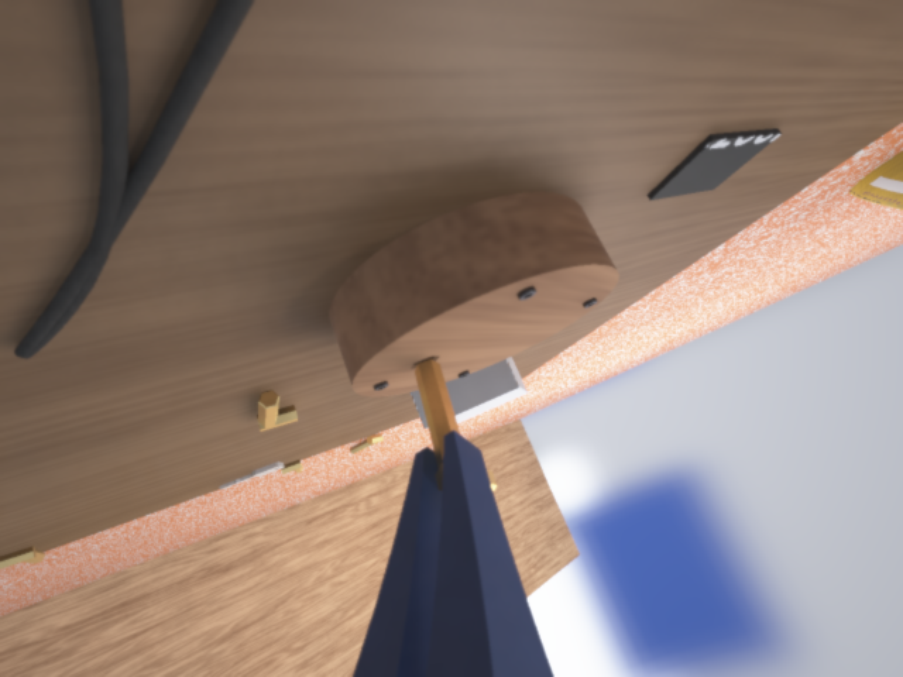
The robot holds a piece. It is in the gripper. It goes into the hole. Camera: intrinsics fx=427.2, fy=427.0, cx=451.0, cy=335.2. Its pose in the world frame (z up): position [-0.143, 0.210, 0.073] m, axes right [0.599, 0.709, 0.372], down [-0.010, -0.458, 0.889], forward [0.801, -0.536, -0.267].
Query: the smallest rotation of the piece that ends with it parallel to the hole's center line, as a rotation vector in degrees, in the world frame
[9, 19, 0]
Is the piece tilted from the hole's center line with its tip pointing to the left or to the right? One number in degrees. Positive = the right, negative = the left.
5.2
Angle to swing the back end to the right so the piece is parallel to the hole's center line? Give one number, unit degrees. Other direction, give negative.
5.2
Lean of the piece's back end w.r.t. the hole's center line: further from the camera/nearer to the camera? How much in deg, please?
nearer, 20.6°
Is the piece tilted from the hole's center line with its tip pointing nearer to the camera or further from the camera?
further
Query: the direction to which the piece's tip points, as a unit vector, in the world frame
[0.33, -0.15, -0.93]
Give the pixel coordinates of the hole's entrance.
(425, 362)
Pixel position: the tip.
(426, 366)
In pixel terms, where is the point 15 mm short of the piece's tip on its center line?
(438, 409)
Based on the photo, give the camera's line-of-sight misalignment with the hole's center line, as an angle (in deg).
76.5°
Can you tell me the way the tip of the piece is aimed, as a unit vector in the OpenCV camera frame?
[-0.25, -0.77, 0.59]
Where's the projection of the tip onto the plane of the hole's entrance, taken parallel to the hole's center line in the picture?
(425, 362)
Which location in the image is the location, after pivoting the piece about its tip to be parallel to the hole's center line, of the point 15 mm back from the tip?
(445, 413)
